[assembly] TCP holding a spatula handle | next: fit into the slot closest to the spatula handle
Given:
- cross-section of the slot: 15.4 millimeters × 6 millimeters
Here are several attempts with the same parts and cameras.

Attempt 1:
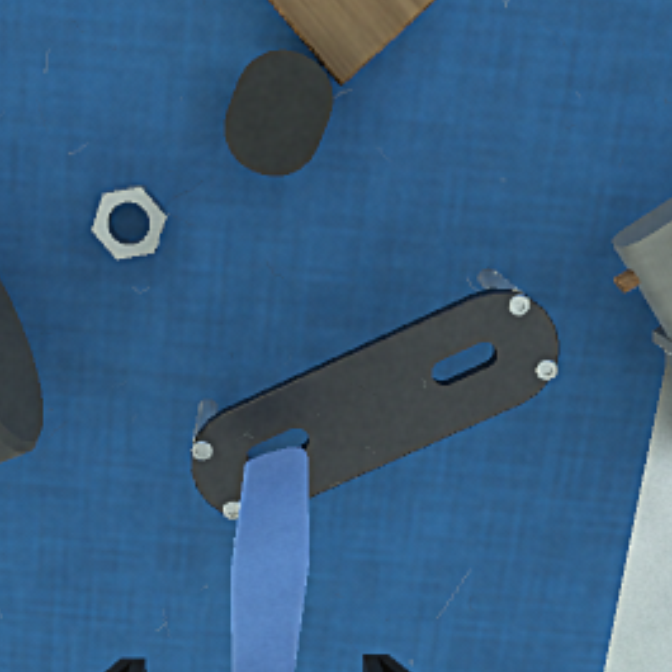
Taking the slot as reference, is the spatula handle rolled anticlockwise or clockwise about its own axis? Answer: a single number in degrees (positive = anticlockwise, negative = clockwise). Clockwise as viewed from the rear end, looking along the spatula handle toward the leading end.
-8

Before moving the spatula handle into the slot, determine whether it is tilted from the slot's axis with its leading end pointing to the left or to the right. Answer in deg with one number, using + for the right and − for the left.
2

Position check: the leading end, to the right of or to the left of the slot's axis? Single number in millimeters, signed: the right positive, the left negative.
0

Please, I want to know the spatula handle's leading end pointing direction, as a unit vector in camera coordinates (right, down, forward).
[0.07, -0.31, 0.95]

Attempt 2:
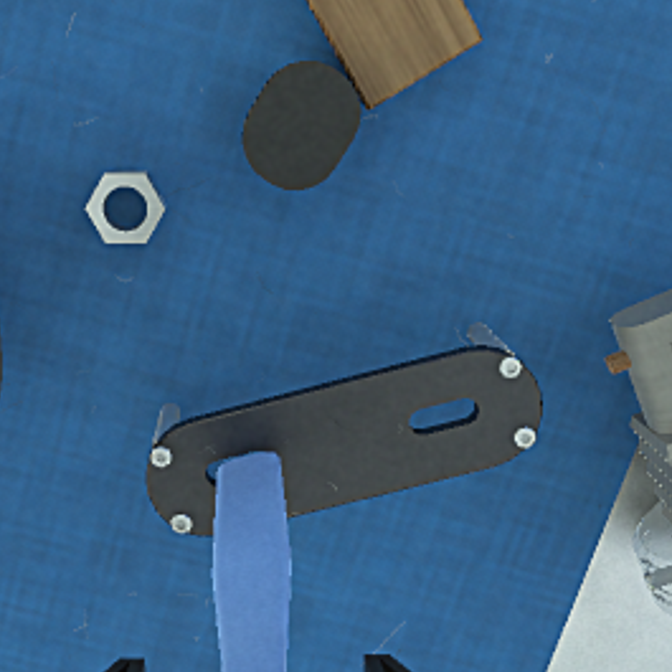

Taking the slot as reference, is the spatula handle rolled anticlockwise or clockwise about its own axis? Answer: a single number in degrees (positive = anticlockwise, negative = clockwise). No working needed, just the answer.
0

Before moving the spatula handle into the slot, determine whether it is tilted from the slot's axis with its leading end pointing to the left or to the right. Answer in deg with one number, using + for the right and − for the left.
0

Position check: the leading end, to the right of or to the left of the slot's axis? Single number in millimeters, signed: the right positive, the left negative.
2

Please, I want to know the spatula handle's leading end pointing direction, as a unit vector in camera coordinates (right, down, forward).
[0.02, -0.30, 0.95]

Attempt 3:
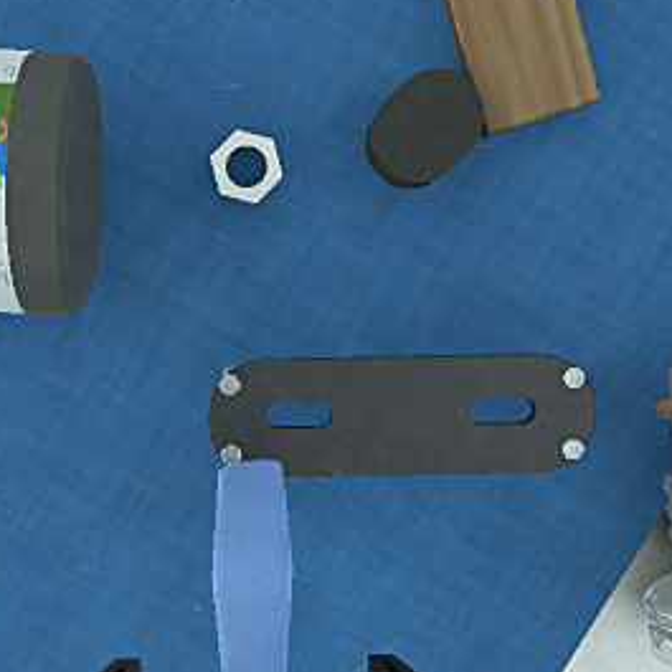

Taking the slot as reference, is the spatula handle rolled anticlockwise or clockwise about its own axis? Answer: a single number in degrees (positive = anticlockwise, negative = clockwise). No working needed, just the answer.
6

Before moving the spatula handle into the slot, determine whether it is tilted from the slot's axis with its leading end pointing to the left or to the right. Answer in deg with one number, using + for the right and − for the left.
-1

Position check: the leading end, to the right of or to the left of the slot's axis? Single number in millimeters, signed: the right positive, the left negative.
-11

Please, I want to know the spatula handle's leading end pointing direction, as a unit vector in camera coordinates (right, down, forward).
[0.02, -0.29, 0.96]

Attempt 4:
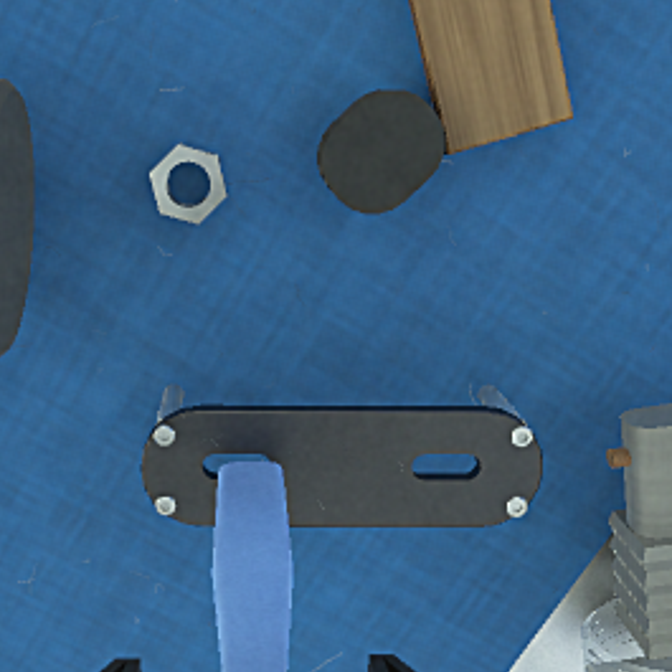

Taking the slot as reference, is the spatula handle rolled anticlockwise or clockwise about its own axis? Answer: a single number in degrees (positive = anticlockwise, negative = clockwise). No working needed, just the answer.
1

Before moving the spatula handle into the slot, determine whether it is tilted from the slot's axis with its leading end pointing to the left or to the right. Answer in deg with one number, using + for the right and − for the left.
0

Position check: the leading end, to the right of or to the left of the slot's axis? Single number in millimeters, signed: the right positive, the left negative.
3

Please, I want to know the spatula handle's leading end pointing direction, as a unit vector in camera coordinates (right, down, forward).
[0.02, -0.29, 0.96]
